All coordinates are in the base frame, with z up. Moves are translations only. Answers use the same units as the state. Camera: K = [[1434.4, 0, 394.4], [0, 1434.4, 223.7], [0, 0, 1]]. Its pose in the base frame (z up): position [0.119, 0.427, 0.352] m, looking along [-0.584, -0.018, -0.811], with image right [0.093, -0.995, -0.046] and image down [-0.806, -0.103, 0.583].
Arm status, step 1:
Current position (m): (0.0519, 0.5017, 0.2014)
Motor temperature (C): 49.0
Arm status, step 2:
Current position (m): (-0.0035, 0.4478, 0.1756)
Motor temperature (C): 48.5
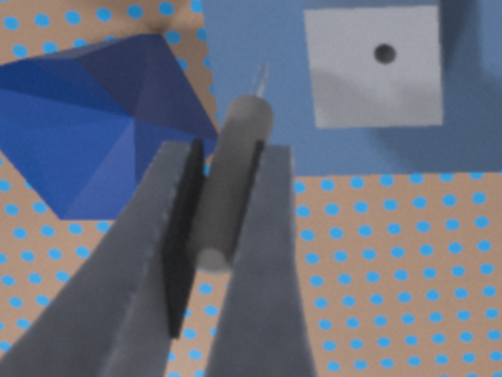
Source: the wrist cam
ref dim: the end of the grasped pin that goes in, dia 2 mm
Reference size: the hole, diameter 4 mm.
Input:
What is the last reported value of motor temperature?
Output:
48.5 C
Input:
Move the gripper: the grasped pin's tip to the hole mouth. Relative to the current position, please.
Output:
(0.0030, -0.0204, -0.0013)
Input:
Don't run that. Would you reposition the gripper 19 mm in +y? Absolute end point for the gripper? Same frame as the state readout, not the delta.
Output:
(-0.0035, 0.4668, 0.1756)
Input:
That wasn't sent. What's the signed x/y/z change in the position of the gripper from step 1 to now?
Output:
(-0.0554, -0.0539, -0.0258)
